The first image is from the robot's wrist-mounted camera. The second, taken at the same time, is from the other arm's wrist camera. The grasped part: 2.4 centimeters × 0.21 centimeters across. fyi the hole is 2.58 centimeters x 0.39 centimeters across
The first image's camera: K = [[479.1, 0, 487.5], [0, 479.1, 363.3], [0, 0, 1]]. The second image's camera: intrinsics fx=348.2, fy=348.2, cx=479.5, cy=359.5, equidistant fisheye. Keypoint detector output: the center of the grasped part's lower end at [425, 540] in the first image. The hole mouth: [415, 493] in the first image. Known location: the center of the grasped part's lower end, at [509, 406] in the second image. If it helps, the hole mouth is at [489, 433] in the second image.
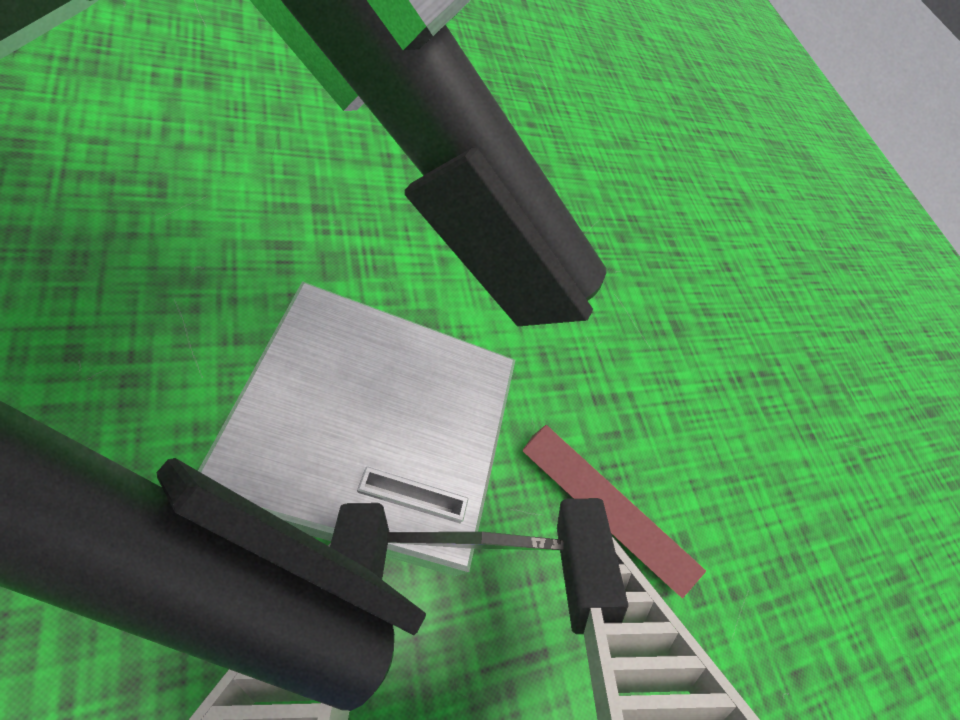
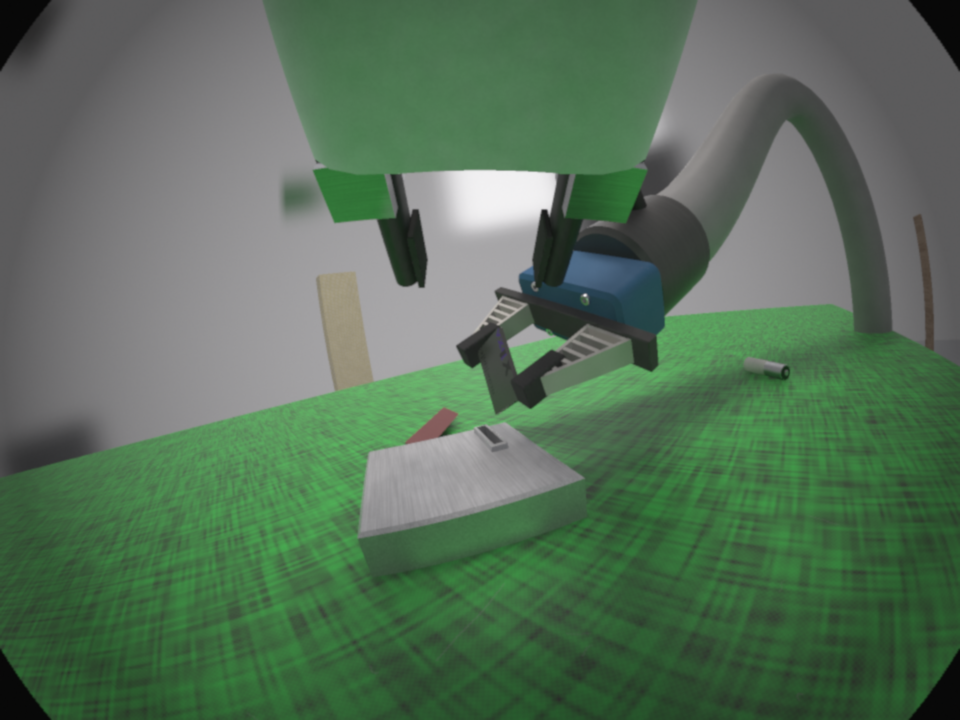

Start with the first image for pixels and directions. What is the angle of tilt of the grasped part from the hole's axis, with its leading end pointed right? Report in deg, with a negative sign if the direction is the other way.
-26.1
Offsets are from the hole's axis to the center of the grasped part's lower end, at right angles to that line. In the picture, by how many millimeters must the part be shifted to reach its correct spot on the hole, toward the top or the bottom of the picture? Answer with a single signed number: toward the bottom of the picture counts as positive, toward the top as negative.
-12.5 mm
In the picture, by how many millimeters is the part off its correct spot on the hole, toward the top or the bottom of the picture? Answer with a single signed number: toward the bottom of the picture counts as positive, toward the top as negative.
+12.5 mm
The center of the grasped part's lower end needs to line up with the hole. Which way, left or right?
left
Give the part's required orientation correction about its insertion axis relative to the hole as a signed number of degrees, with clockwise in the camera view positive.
13.3°
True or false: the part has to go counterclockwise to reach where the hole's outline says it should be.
False.
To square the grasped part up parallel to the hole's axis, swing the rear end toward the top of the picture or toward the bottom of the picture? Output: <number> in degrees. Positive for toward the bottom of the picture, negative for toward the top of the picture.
-5.7
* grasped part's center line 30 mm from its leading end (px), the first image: [520, 541]
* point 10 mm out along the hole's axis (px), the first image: [422, 485]
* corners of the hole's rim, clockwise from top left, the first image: [369, 471], [463, 500], [459, 515], [364, 486]
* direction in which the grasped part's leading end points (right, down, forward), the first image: [-0.69, 0.24, 0.68]
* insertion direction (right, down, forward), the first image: [-0.31, 0.44, 0.84]
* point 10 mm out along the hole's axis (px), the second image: [485, 410]
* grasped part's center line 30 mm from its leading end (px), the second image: [490, 343]
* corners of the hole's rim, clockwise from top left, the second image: [476, 427], [485, 425], [503, 441], [493, 444]
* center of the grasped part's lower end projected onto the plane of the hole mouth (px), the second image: [511, 424]
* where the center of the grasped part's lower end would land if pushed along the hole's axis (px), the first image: [419, 545]
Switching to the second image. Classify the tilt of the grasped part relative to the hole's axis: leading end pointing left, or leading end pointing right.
right
